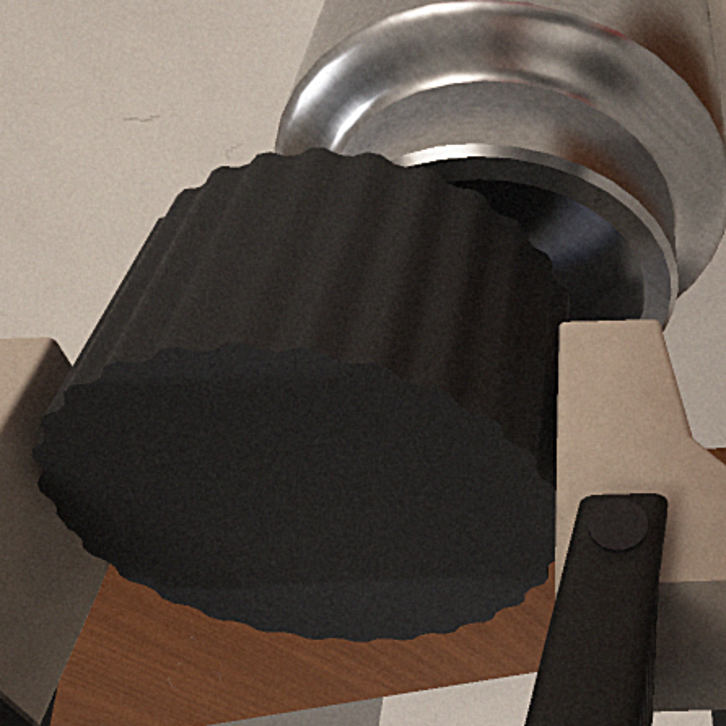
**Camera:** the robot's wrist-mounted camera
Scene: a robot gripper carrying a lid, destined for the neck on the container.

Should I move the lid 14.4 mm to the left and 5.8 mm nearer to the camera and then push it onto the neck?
Not yet. That move goes the wrong way. Tilt the lid's tail end 5° further from the camera, pivoting on its leading end. Move the lid 14.4 mm to the right and 5.8 mm nearer to the camera. Then guide it straight on.
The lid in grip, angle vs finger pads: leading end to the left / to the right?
right
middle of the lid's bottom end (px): (365,327)
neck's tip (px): (496,295)
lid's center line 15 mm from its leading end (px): (338,425)
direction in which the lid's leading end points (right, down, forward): [0.01, -0.71, 0.70]
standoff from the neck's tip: 3.3 mm
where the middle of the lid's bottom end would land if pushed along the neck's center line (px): (370,306)
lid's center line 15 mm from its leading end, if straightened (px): (341,432)
